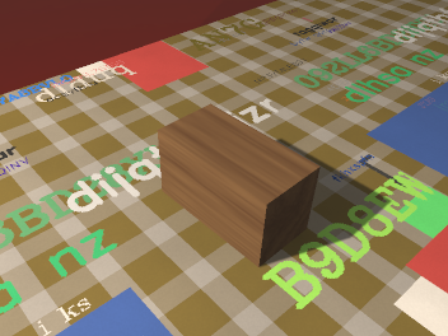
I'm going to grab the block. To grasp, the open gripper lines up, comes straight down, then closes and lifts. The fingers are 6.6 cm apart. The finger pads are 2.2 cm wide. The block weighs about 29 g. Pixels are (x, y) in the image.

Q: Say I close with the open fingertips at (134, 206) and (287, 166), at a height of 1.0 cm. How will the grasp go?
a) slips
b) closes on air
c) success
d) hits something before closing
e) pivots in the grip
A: c
